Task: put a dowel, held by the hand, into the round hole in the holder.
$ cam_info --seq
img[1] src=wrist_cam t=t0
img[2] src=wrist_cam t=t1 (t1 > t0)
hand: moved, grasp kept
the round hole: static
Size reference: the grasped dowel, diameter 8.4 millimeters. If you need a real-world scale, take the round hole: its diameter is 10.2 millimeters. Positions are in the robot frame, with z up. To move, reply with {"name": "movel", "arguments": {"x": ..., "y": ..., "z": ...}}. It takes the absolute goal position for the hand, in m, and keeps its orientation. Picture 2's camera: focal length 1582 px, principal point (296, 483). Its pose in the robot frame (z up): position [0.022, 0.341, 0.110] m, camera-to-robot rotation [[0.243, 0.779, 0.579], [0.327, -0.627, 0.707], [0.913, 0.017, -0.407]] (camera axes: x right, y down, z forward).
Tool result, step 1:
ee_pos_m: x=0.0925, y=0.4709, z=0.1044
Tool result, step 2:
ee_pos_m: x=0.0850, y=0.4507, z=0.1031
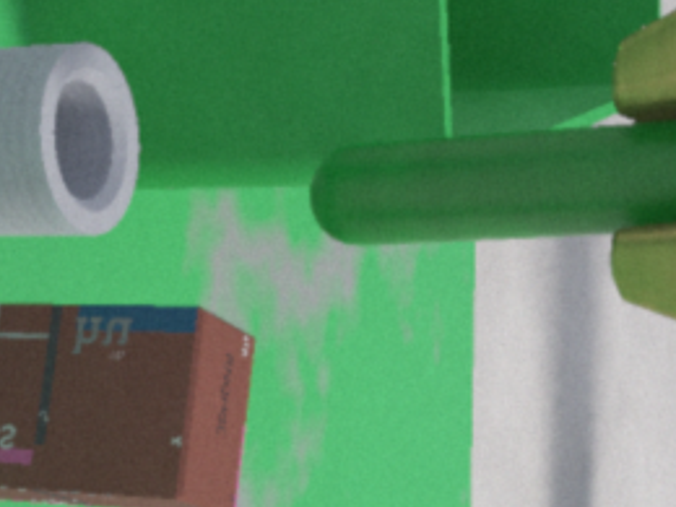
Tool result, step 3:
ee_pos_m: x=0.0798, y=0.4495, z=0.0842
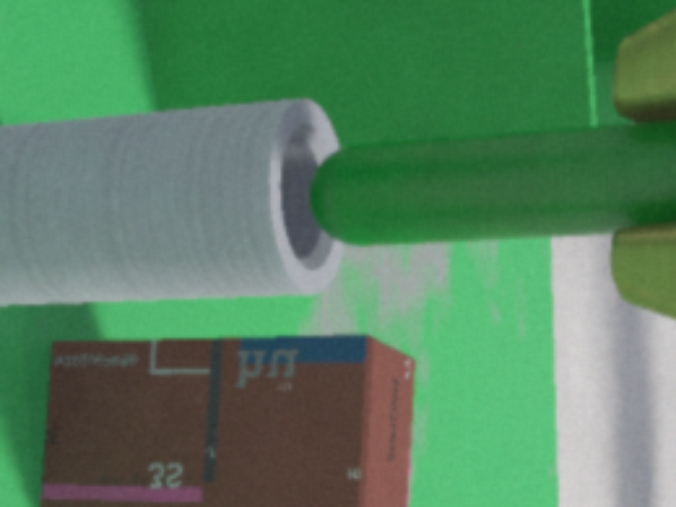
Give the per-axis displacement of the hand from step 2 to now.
x=-0.0052, y=-0.0012, z=-0.0189

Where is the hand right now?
x=0.0798, y=0.4495, z=0.0842
